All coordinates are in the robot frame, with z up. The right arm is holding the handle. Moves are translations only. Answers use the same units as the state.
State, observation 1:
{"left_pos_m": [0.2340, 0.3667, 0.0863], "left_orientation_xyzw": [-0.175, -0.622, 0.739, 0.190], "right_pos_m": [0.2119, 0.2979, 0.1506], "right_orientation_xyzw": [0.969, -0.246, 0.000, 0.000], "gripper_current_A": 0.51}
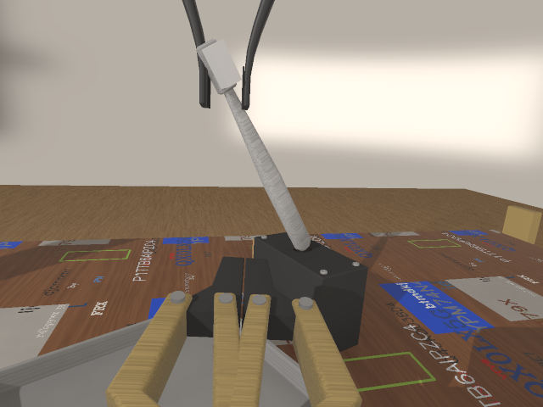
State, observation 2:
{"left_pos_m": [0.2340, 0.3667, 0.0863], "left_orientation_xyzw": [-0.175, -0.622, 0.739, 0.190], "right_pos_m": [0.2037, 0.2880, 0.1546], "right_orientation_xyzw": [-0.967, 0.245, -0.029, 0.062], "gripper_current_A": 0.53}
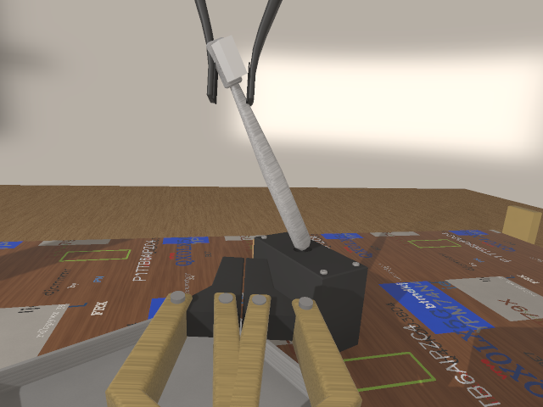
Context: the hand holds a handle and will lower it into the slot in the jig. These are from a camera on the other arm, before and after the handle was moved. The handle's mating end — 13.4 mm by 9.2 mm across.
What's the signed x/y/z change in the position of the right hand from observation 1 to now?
[-0.0082, -0.0099, 0.0040]
